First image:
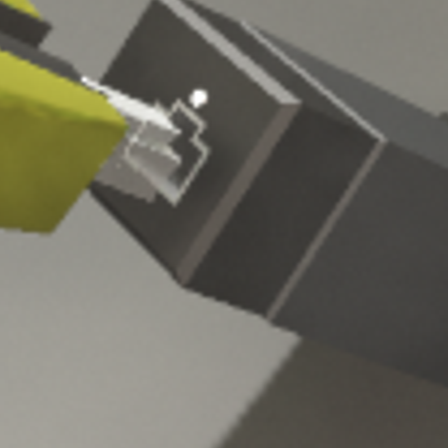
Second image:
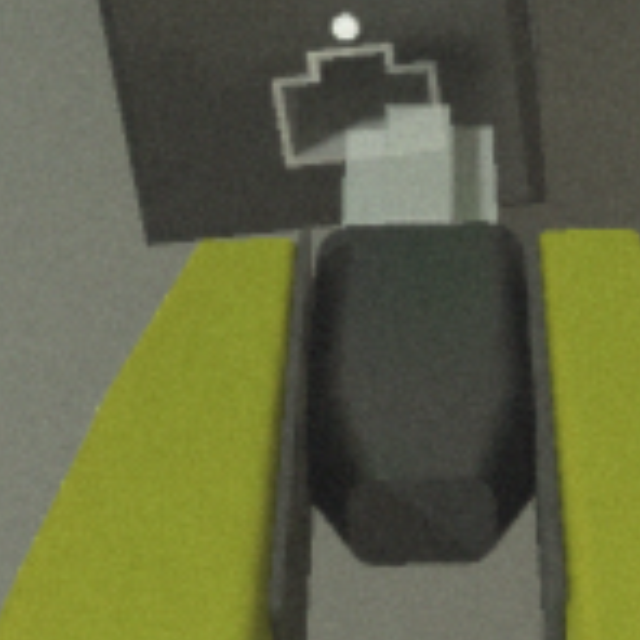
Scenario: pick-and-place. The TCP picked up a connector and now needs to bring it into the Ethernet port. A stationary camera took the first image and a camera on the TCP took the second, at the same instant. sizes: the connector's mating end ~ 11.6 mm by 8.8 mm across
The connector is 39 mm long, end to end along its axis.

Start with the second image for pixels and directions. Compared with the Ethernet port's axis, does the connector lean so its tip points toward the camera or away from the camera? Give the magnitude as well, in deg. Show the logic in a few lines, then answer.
If it were straight, the connector would be seen about 35° from end-on
It's seen about 35° from end-on
Its rear end leans 35 - 35 = 0°
Final answer: 0 deg
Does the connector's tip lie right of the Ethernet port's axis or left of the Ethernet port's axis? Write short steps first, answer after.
Tip at (420, 162), Ethernet port at (359, 114)
Gap along the axis ≈ 7.6 mm
Pushed straight in, it lands at (420, 108)
Its miss has a component of 61.1 px right
Scale that way ≈ 11.91 px/mm
Offset = 61.1 / 11.91 = 5.1 mm
Final answer: Right
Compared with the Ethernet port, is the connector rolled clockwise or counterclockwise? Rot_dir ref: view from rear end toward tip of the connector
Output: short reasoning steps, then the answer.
Across its tip, its midline runs from (349, 164) to (492, 160)
Matched to the Ethernet port, that would run from (349, 170) to (492, 154)
So it's rolled about 5° clockwise
Final answer: Clockwise
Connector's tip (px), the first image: (146, 156)
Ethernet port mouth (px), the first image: (165, 152)
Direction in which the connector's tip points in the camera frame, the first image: [0.64, 0.36, 0.68]
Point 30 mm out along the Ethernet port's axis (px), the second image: (348, 356)
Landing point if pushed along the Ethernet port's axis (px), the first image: (185, 172)
